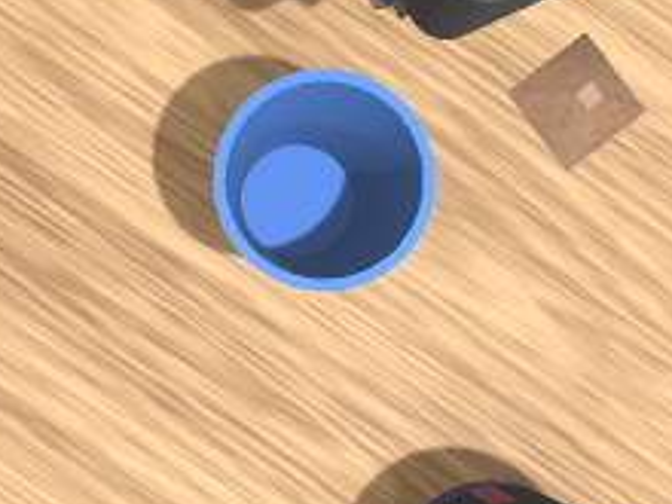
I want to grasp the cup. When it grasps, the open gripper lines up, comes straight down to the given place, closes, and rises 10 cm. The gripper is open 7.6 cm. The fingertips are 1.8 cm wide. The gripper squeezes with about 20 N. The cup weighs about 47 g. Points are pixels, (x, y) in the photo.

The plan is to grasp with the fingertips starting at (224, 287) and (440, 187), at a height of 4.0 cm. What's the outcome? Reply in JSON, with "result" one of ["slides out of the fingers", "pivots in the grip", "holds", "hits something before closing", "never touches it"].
{"result": "holds"}
